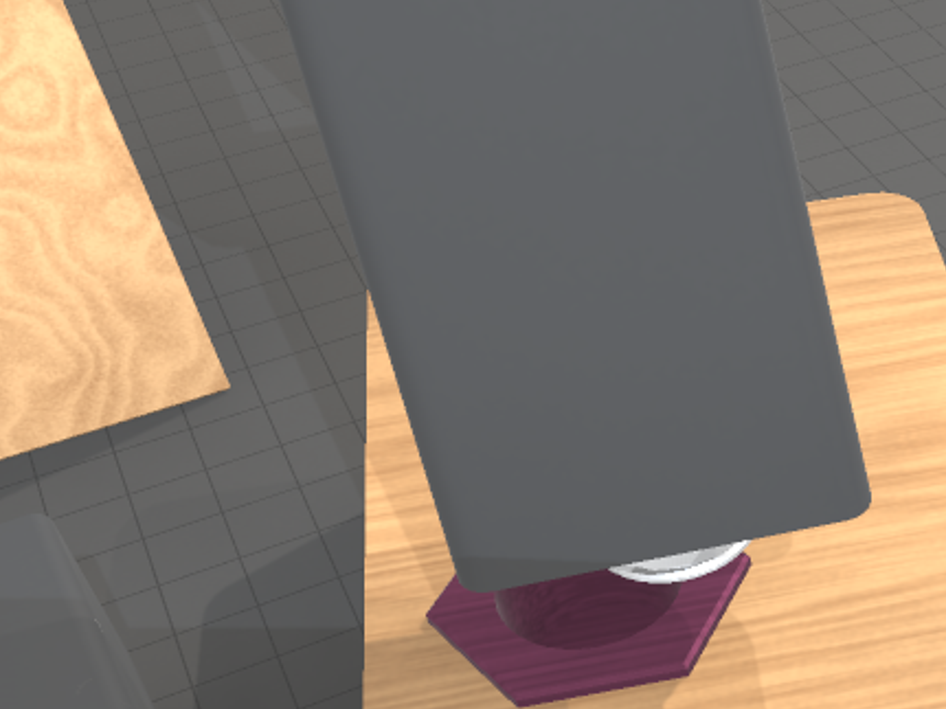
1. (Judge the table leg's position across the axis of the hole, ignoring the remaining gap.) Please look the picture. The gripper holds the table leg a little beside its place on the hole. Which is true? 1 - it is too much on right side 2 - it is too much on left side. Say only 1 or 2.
1
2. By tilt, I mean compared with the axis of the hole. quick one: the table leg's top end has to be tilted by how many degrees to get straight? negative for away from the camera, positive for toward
-2°
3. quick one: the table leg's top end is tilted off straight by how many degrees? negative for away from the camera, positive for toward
+2°
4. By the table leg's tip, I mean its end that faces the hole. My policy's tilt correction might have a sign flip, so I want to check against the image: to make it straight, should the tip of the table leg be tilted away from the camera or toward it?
The tip should be tilted toward the camera.
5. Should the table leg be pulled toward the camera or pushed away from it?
pushed
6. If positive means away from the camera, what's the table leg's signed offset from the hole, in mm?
-4.1 mm
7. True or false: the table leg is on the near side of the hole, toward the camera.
True
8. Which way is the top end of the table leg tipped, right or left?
It's tipped left.
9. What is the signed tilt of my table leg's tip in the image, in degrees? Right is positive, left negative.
2°
